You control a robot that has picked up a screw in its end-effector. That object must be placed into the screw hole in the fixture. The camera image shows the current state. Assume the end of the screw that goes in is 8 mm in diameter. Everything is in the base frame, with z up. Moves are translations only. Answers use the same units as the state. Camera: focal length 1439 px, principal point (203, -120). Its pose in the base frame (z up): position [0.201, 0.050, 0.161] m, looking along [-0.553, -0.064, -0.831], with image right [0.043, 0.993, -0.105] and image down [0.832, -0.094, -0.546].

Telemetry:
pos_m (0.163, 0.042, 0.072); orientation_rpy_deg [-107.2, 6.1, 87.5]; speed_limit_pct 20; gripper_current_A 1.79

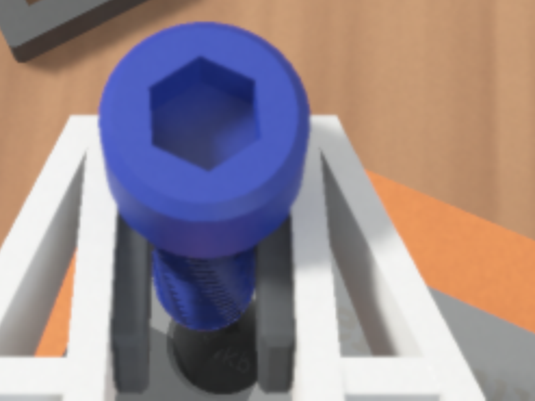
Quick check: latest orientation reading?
[-107.2, 6.1, 87.5]
